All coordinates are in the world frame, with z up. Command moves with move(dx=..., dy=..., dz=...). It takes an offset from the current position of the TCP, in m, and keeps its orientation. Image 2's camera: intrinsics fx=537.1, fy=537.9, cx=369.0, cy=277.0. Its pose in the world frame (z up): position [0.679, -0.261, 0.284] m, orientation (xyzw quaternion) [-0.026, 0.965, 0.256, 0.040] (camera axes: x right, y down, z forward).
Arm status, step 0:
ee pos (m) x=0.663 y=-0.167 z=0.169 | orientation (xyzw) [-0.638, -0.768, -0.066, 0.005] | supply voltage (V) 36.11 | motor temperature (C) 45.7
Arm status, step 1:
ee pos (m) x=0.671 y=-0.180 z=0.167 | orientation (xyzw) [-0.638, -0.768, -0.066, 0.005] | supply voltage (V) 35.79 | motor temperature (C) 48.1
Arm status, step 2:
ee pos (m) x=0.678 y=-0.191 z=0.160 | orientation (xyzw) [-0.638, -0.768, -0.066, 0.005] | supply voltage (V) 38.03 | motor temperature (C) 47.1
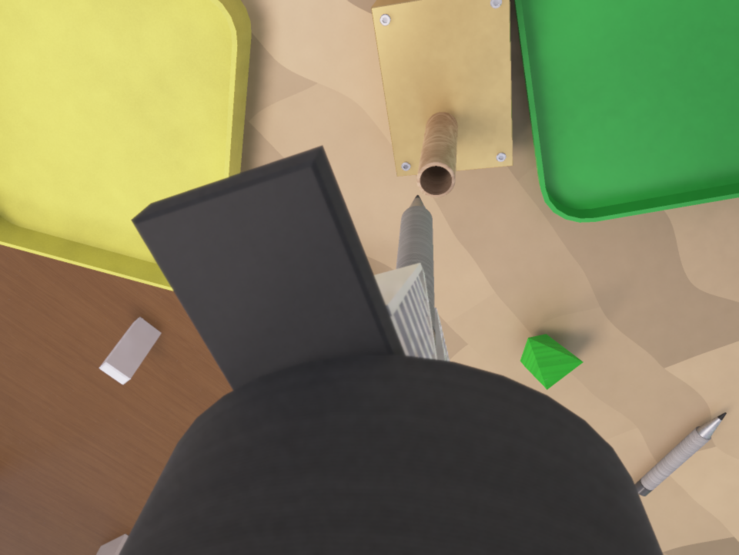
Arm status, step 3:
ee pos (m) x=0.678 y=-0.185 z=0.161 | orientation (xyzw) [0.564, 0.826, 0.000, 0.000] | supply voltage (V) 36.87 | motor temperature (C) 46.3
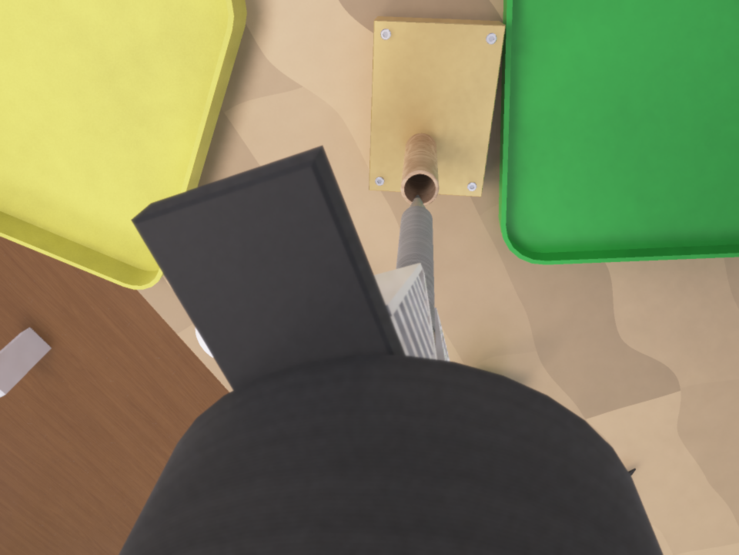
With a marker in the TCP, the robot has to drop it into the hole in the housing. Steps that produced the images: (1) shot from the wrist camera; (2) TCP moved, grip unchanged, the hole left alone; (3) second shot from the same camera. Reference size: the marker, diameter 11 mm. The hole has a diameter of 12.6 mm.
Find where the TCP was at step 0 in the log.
x=0.663 y=-0.167 z=0.169
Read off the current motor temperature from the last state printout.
46.3 C
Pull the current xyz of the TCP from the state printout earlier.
x=0.678 y=-0.185 z=0.161
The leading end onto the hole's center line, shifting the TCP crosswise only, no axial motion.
move(dx=-0.001, dy=0.000, dz=0.000)
